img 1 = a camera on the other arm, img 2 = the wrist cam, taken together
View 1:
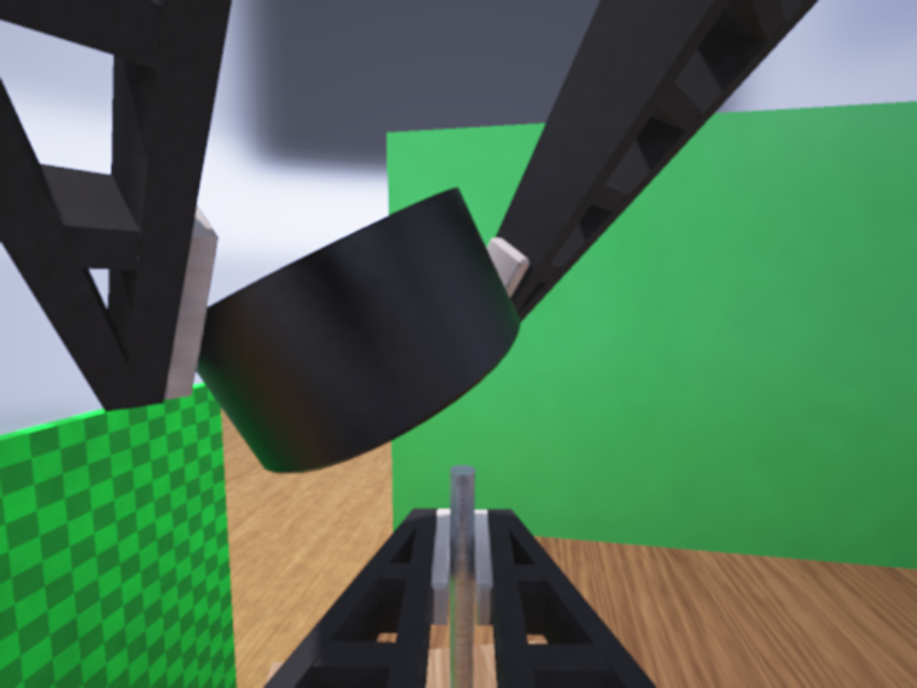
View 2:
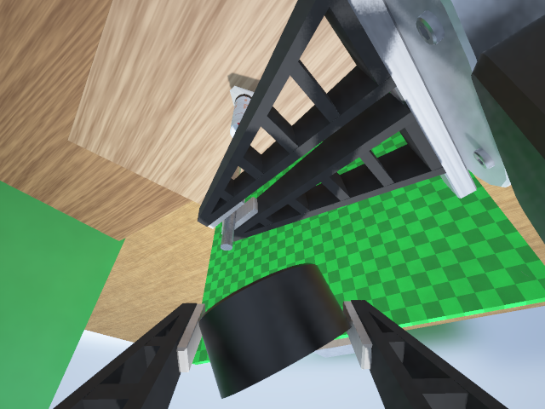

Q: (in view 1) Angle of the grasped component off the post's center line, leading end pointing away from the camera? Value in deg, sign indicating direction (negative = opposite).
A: 8

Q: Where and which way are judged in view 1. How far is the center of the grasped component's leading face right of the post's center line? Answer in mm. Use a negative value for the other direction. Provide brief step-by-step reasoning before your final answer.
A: Leading end at (394, 383), post at (462, 469)
Gap along the axis ≈ 14.6 mm
Pushed straight on, it lands at (396, 489)
Its miss has a component of 66.4 px left
Scale that way ≈ 7.06 px/mm
Offset = 66.4 / 7.06 = 9.4 mm
Final answer: -9.4

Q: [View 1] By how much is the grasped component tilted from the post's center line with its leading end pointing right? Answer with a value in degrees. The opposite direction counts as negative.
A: 27

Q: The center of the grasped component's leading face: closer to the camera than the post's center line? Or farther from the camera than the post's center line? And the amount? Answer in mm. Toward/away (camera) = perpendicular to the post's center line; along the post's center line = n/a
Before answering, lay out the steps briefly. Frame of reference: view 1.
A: View 1: leading end at (394, 383), post at (462, 469)
View 2: leading end at (260, 293), post at (226, 247)
Let g be the gap along the axis, d the offset away from view 1's camera, and s the offset to the right in view 1
s ≈ -9.4 mm
In view 1 it looks 10.8 mm out along the axis: 0.92 g + 0.39 d + 0.03 s = 10.8
In view 2 it looks 11.2 mm across the axis (right is positive): -0.52 d - 0.85 s = 11.2
Solving: g = 14.7 mm, d = -6.2 mm
Final answer: Closer, 6.2 mm
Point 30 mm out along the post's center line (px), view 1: (463, 266)
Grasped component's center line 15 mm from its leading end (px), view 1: (335, 279)
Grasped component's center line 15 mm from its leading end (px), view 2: (284, 347)
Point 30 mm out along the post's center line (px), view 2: (213, 352)
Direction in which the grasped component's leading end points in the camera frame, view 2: [-0.43, -0.79, 0.44]
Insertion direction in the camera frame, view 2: [-0.01, -0.73, 0.68]
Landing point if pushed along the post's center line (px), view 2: (261, 250)

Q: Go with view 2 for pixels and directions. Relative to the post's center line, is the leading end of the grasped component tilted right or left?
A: Left

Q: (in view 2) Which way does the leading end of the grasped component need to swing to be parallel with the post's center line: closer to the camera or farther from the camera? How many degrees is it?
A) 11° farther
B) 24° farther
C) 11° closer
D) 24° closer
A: A
